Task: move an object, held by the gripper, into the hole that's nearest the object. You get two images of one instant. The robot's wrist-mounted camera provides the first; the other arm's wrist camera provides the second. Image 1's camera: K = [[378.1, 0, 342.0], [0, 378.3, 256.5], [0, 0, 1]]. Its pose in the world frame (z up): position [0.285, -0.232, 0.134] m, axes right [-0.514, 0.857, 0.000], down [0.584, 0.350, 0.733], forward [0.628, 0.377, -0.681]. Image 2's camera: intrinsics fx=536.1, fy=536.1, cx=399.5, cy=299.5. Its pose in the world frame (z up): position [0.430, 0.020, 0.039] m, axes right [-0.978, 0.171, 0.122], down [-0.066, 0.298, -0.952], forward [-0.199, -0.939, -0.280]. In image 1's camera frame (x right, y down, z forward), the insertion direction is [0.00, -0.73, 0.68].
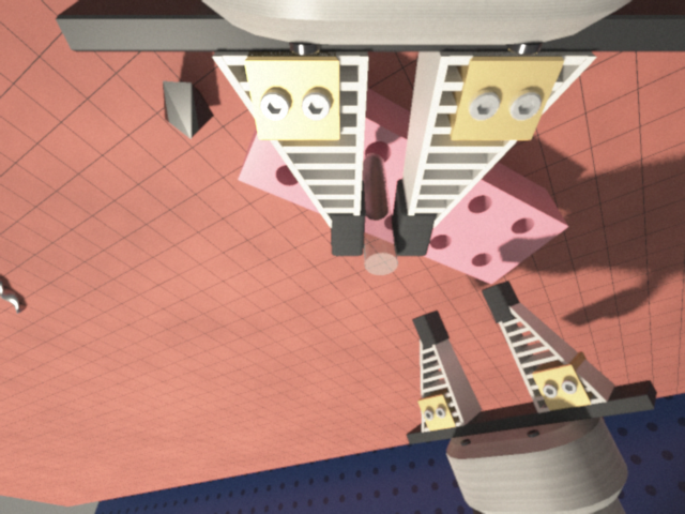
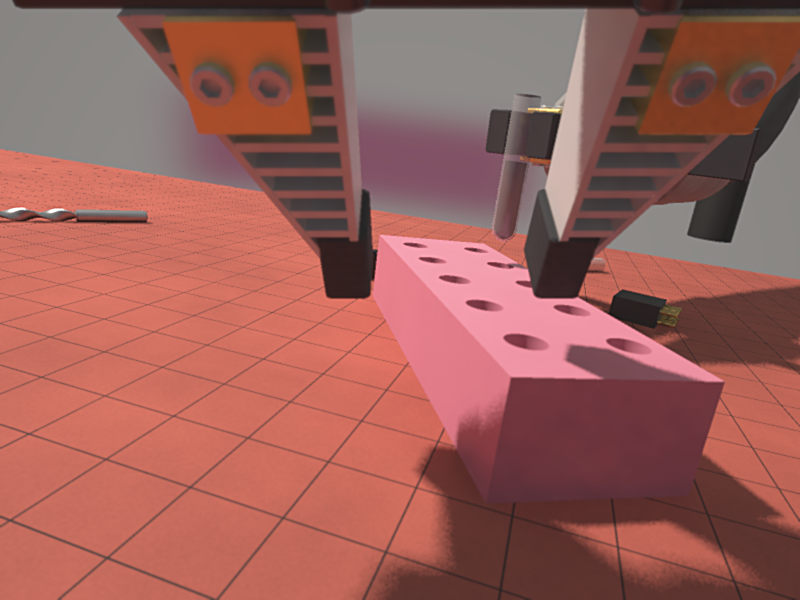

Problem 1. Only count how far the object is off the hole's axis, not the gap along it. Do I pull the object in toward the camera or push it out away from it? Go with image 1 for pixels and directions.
Push it out away from the camera, 3.2 mm.
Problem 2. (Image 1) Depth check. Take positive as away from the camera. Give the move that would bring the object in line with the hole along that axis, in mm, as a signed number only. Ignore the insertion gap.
+3.2
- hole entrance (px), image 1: (377, 153)
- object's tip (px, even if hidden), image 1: (371, 159)
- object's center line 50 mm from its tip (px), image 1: (380, 253)
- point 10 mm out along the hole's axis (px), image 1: (379, 167)
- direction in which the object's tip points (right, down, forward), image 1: [0.00, -0.73, 0.68]
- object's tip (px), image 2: (502, 240)
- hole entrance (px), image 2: (500, 265)
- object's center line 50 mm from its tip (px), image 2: (525, 108)
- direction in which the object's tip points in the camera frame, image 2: [-0.12, 0.95, 0.28]
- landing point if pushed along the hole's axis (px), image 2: (498, 262)
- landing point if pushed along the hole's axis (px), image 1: (370, 147)
